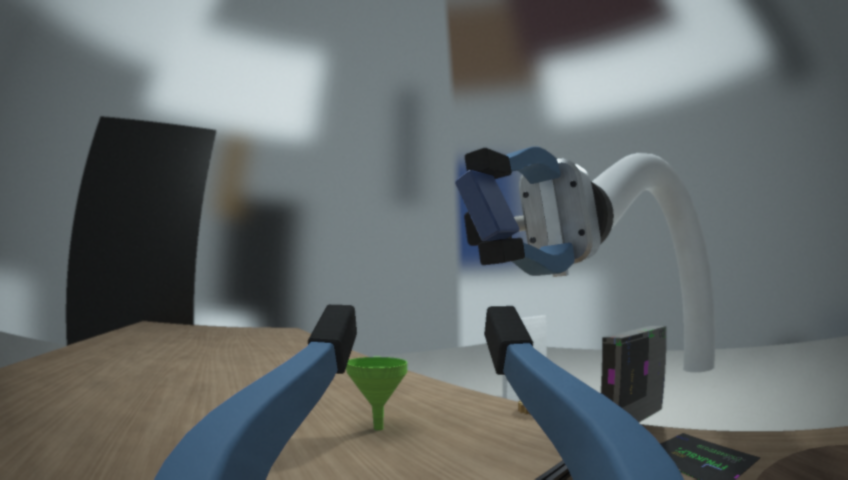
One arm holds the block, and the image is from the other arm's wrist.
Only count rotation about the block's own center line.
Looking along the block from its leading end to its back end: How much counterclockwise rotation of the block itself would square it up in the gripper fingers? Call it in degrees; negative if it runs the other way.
-19
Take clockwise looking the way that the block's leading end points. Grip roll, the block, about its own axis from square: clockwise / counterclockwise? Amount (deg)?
clockwise, 19°
